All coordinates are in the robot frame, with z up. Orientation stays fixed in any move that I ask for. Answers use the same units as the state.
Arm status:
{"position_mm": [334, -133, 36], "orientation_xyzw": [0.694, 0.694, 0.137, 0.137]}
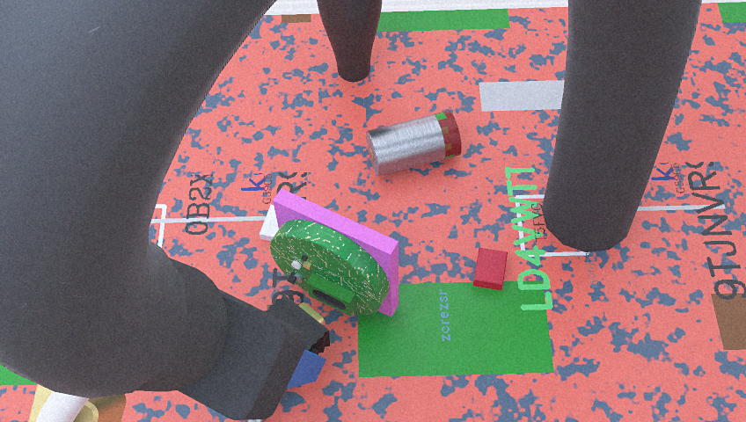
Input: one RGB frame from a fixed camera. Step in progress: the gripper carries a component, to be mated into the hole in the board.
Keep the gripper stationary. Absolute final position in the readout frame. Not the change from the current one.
[334, -133, 36]

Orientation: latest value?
[0.694, 0.694, 0.137, 0.137]
